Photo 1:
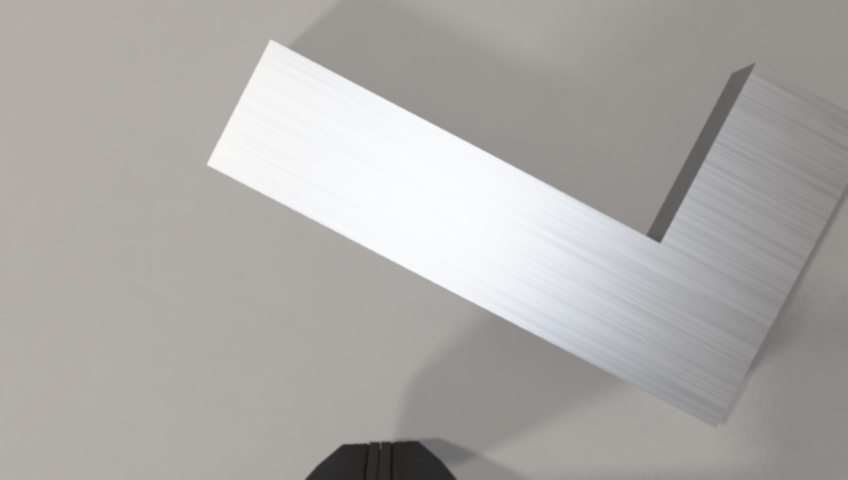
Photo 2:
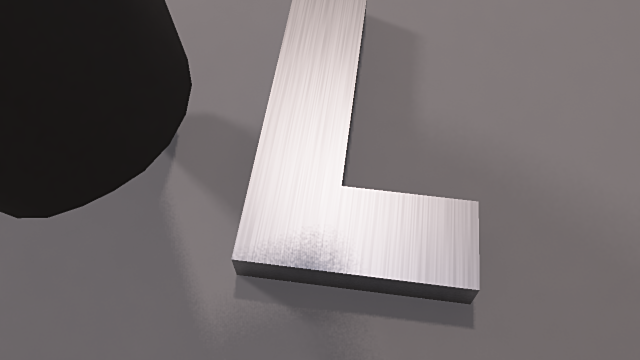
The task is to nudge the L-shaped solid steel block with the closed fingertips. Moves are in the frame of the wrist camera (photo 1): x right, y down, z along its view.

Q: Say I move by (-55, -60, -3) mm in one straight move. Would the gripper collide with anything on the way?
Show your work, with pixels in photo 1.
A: Path of the gripper's tip: (382, 473) to (127, 200)
Height above the table: 7 mm to 7 mm
Nothing is in the way.
Answer: No.

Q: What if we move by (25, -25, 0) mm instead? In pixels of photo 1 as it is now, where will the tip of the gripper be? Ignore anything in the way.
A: (495, 358)
